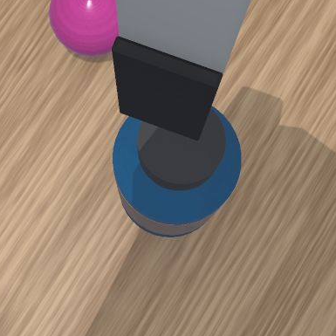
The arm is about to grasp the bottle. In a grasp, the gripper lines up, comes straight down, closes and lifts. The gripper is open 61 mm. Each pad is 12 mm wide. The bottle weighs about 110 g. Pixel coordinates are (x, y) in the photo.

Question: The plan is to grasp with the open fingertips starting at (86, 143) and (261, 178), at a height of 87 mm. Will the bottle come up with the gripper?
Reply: Yes.
